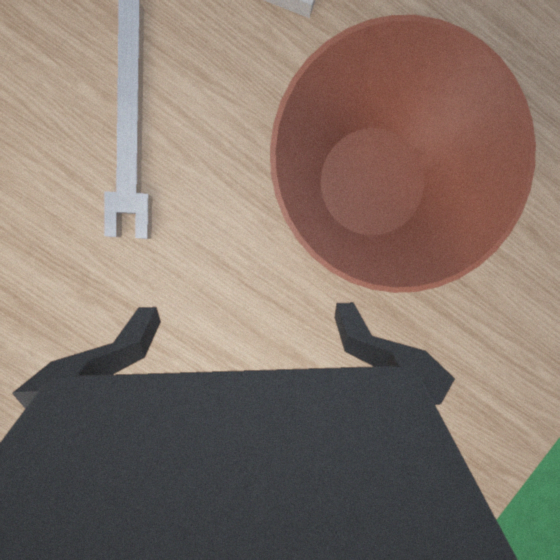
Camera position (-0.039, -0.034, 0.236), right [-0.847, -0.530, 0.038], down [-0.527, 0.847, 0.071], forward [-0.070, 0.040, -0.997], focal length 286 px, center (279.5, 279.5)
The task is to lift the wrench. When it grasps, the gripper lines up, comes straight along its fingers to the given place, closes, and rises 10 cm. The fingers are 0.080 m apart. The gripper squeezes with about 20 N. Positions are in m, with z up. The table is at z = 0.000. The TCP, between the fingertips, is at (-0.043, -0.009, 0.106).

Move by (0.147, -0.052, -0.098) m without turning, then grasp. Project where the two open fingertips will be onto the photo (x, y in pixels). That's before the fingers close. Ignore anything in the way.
(72, 128) and (180, 128)

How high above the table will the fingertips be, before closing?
0.008 m

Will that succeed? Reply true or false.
true
